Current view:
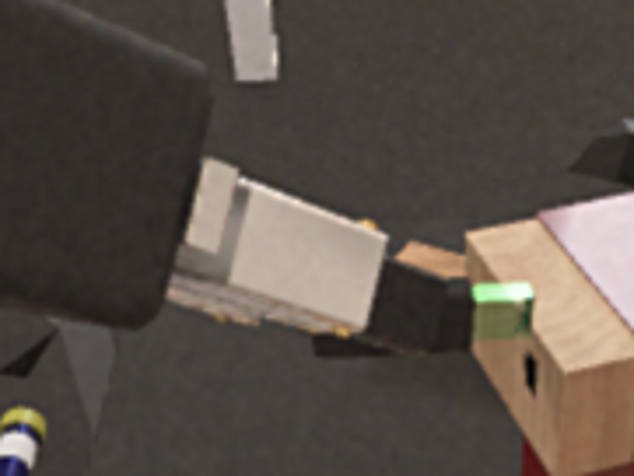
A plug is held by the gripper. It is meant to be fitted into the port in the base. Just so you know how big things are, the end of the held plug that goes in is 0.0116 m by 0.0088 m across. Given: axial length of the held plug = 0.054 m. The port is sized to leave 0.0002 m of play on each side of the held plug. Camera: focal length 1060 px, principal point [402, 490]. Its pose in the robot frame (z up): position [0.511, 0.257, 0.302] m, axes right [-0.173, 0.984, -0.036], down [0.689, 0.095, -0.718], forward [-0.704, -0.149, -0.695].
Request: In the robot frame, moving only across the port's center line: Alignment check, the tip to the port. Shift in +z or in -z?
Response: -z

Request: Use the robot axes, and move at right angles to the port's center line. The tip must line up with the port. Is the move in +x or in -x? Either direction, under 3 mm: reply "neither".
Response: neither

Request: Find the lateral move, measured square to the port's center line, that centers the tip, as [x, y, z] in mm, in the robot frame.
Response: [0.5, 0.3, -19.6]

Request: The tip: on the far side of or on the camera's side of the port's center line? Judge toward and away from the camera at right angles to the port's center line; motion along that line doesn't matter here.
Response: camera's side

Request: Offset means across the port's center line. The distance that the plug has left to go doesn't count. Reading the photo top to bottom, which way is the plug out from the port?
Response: Toward the top

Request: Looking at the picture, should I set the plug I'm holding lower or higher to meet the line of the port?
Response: lower

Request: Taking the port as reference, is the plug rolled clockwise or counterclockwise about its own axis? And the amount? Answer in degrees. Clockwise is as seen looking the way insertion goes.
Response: Can't tell exactly from this view: somewhere between 11.0° clockwise and 24.0° counterclockwise. A closer look or another angle would help.

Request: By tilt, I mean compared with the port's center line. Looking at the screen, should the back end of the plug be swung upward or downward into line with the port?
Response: downward

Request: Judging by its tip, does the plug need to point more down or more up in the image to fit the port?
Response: up

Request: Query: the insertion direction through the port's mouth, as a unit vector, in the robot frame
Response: [-0.47, 0.88, 0.00]

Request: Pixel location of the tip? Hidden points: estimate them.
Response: [530, 310]

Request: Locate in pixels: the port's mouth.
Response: [531, 373]

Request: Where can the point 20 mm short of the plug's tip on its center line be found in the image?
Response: [450, 315]

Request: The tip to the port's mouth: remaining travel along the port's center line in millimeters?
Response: 1.2 mm

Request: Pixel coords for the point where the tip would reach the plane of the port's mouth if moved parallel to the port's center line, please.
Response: [534, 309]
